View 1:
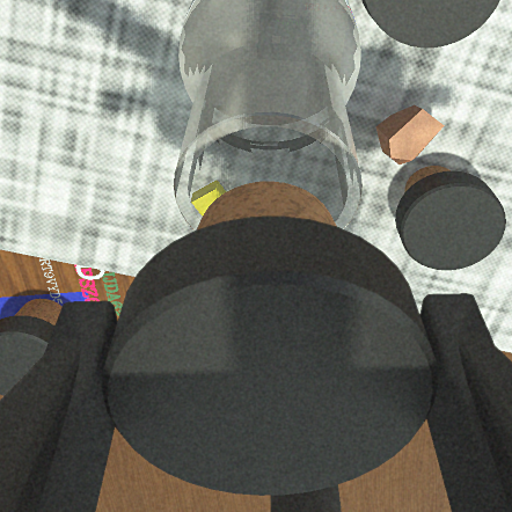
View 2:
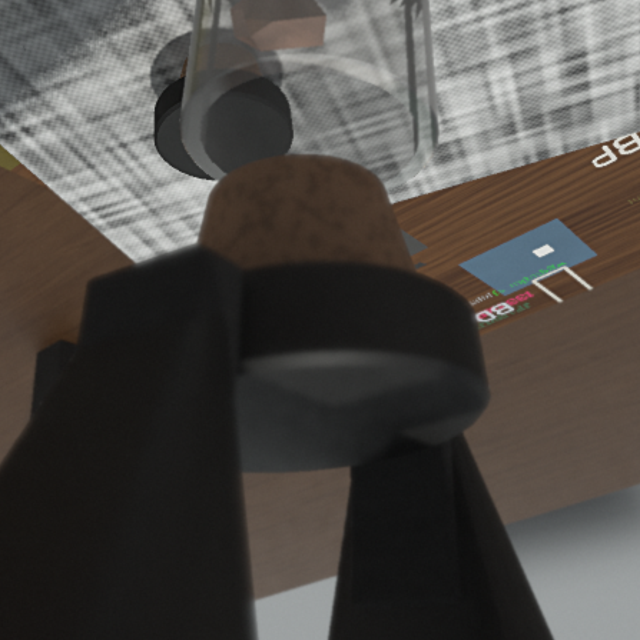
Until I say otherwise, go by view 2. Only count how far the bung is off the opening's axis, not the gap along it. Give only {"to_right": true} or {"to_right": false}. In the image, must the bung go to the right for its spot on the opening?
{"to_right": true}
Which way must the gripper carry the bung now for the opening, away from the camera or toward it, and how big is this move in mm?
Toward the camera, 1 mm.
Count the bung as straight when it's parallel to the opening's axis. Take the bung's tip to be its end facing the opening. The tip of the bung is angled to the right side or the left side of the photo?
It is angled to the left side.
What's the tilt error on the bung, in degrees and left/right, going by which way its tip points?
4° left
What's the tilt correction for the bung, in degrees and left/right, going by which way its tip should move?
4° right
